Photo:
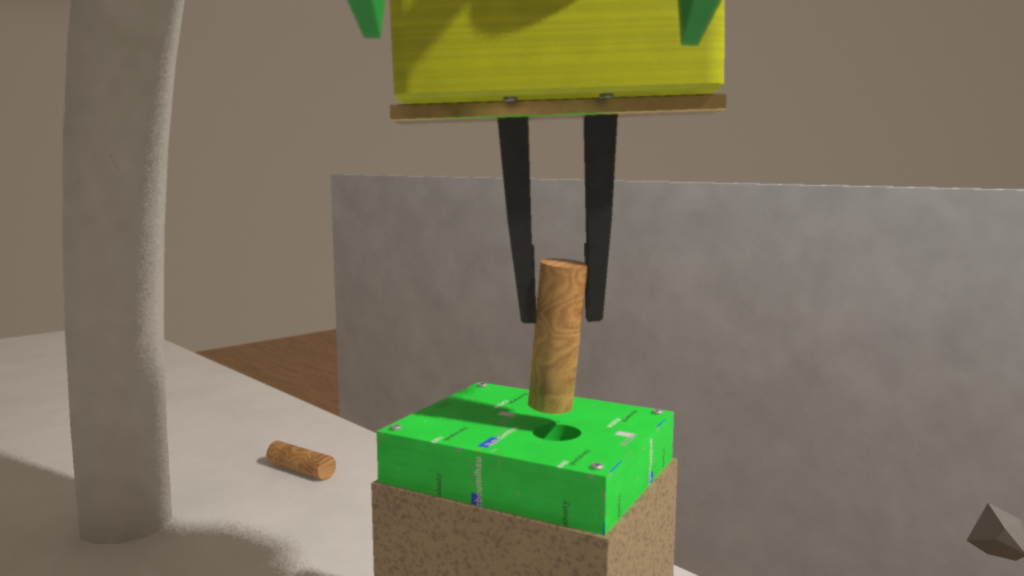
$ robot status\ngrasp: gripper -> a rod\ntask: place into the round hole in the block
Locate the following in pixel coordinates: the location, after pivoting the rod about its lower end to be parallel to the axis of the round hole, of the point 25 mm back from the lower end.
x=550, y=344

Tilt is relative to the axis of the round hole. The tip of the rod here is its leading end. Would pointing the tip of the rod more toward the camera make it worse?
No

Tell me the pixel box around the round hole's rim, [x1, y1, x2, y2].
[532, 424, 581, 440]

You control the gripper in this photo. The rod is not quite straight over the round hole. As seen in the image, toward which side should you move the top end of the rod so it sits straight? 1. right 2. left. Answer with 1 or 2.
2

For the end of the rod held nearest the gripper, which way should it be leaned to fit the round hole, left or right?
left

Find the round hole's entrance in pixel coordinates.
x=556, y=432

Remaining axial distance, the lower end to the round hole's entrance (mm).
9 mm

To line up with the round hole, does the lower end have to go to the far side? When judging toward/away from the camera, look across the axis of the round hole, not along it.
No

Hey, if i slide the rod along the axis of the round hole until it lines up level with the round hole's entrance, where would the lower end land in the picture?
x=549, y=426

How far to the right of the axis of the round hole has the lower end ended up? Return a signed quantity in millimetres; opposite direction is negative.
-3

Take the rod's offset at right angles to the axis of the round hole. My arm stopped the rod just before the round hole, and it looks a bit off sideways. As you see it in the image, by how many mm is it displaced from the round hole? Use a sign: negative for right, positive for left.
+3 mm

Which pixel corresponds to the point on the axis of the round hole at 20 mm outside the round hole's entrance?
x=557, y=383
